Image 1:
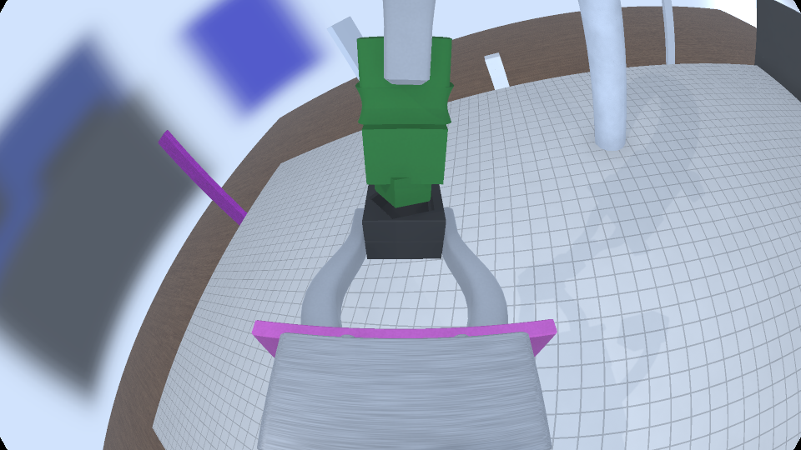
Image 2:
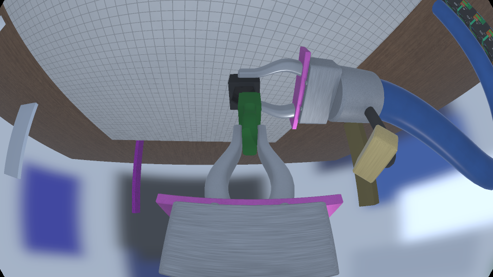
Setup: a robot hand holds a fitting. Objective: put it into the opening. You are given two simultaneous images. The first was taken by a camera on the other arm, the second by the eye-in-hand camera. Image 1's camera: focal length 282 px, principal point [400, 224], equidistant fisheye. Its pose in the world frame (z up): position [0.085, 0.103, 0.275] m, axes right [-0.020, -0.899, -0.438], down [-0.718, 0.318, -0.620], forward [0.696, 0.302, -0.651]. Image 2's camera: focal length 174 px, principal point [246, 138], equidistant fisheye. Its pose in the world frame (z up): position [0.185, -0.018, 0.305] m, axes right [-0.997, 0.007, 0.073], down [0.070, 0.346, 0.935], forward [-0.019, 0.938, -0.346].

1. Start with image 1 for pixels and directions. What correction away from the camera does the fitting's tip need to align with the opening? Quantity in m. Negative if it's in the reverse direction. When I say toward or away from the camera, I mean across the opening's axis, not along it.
+0.006
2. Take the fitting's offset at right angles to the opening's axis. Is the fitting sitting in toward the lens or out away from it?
in
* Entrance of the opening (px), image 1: [403, 197]
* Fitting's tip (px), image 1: [404, 191]
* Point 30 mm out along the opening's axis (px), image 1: [403, 135]
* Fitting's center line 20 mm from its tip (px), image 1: [404, 147]
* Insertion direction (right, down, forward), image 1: [0.01, 0.75, 0.66]
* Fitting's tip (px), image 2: [249, 100]
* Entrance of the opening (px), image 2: [244, 96]
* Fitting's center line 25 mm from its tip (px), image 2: [249, 114]
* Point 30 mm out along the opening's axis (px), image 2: [243, 113]
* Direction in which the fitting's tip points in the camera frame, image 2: [0.01, -0.70, 0.72]
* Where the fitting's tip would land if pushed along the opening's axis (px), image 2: [249, 96]
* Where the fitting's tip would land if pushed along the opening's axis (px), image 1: [404, 204]
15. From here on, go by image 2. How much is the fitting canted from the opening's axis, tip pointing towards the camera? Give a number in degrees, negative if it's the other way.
0
